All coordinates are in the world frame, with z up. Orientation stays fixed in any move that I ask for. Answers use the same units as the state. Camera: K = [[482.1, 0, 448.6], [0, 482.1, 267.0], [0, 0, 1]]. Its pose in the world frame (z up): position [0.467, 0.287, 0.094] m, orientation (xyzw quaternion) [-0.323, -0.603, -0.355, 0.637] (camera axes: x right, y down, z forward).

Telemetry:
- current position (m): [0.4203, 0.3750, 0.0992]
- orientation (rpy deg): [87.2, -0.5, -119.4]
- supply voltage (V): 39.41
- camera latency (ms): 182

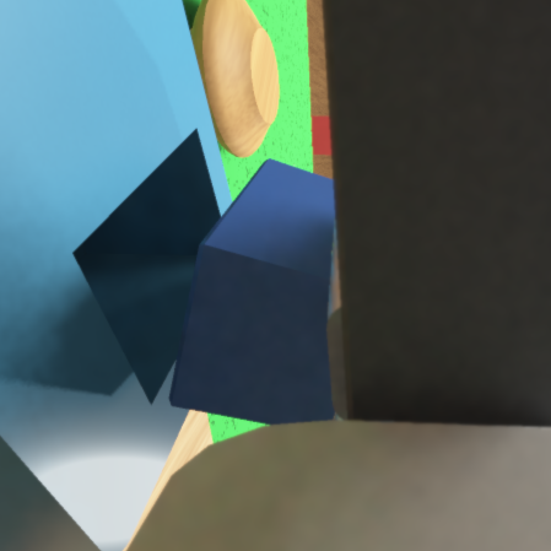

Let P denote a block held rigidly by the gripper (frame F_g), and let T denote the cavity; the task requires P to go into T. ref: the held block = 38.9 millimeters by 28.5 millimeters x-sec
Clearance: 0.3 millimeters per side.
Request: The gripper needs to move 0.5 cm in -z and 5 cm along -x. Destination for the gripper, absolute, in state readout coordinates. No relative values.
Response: [0.3703, 0.3750, 0.0942]

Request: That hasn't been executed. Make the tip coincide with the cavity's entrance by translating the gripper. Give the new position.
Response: [0.4197, 0.3731, 0.0920]
